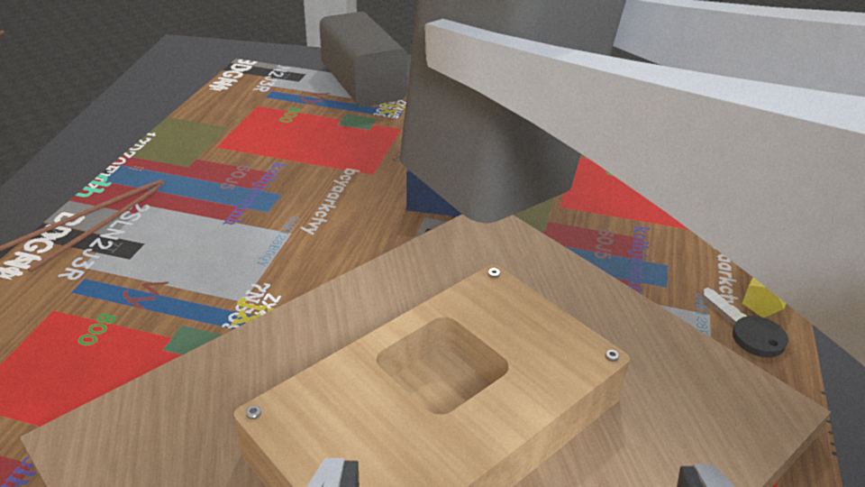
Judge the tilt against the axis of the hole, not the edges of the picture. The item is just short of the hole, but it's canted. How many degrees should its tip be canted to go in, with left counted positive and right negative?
-5°
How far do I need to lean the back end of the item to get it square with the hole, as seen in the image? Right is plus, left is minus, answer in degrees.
-5°
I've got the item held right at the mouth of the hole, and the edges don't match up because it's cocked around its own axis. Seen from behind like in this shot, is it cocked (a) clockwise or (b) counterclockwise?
a
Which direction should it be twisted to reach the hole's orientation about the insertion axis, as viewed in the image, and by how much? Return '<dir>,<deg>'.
counterclockwise,3
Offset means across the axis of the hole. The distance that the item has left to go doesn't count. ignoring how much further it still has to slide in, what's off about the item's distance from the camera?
it's too close
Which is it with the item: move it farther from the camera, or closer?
Move it farther from the camera, 14 mm.
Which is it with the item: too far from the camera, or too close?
Too close to the camera, 14 mm.
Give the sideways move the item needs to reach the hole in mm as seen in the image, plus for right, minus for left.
-9 mm
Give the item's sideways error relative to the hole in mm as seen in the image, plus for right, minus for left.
+9 mm
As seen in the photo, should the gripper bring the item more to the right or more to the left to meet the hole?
It should bring it more to the left.
